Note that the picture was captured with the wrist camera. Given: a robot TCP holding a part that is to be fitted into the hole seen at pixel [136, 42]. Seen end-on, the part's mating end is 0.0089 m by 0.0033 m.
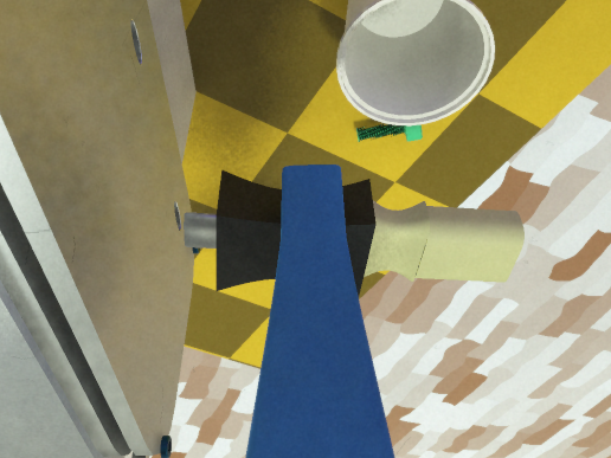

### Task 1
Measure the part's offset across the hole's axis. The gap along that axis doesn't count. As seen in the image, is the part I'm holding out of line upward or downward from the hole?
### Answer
downward
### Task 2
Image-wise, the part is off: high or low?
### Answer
Low
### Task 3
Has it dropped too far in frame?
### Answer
Yes
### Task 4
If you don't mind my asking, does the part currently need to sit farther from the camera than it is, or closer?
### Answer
farther
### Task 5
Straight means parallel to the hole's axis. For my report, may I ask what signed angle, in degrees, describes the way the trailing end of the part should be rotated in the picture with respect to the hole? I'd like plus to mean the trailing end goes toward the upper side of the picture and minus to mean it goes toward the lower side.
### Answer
+5°
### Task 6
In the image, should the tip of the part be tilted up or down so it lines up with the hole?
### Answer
down
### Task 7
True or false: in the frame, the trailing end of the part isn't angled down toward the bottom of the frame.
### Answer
False
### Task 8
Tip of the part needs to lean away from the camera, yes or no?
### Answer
Yes
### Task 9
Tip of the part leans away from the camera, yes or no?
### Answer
No
